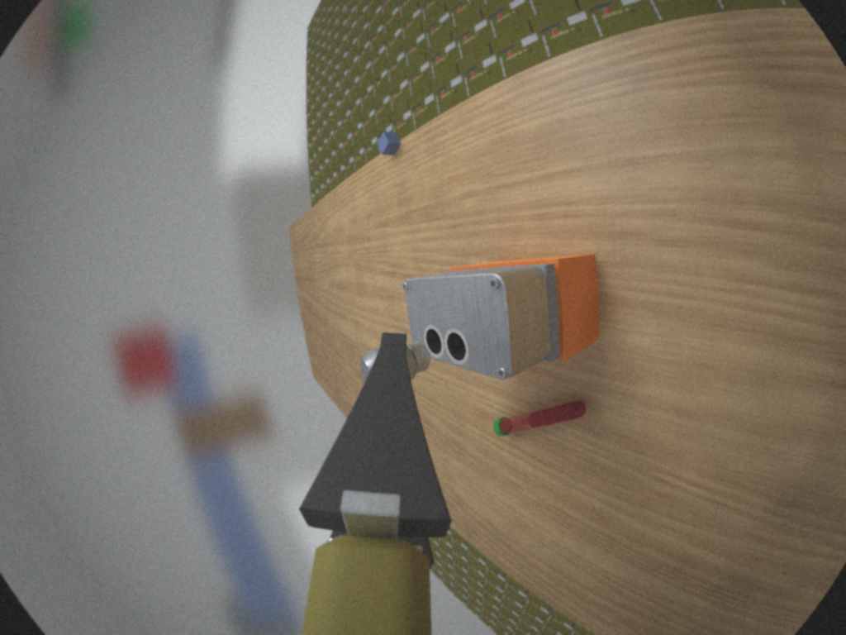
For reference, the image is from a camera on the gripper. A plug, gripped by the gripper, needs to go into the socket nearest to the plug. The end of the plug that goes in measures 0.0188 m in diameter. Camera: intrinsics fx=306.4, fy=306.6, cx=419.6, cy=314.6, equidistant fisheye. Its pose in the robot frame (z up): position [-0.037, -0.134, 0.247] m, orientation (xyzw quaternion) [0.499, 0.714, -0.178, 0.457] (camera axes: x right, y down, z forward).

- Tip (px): [424, 354]
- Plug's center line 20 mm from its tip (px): [396, 363]
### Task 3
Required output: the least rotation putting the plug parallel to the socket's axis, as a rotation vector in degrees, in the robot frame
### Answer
[0, 0, 0]
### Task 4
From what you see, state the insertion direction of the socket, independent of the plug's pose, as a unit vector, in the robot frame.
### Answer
[0.00, 0.00, -1.00]
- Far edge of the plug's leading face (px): [419, 356]
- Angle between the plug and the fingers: 57 degrees
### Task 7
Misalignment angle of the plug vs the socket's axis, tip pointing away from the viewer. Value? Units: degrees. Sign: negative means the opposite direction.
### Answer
0
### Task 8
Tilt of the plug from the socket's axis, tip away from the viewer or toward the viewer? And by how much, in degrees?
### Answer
0 degrees
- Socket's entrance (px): [456, 346]
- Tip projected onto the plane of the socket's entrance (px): [455, 344]
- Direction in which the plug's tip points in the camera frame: [0.83, -0.20, 0.52]
